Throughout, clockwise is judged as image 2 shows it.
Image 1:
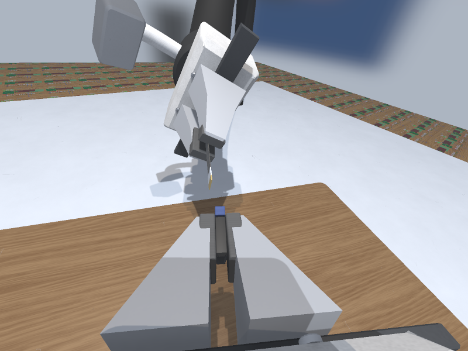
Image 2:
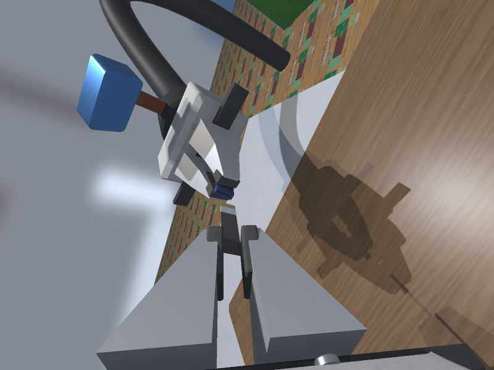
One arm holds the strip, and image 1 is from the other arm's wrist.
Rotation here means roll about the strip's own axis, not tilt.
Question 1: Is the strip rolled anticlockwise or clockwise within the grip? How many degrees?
clockwise, 19 deg
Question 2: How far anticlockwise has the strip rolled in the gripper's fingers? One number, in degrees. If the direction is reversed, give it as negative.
-19
